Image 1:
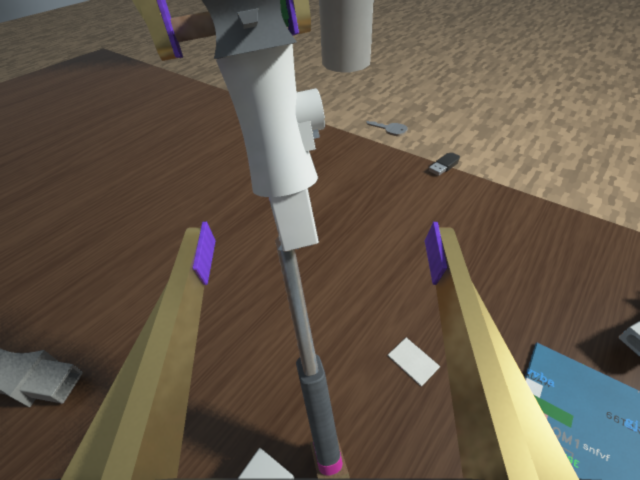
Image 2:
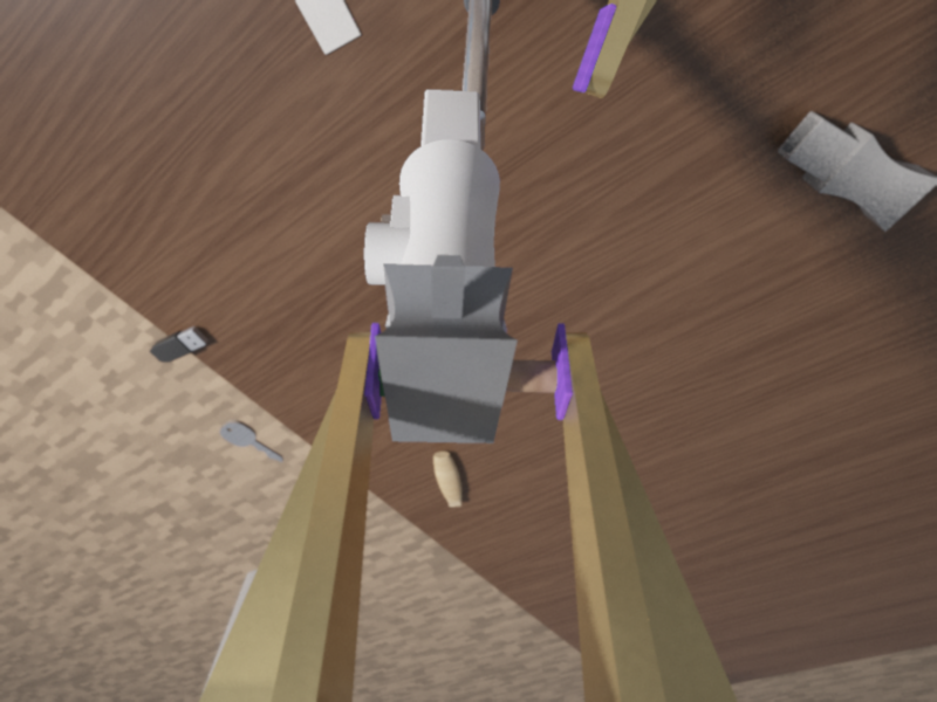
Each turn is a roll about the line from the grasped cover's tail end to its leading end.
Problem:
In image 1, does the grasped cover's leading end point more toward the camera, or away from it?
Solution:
Away
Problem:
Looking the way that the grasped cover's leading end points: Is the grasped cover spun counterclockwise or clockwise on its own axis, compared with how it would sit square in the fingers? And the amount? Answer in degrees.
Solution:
Clockwise, 3 deg
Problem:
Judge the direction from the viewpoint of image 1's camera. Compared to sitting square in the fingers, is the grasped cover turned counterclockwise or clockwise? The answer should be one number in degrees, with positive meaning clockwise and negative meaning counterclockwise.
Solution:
3
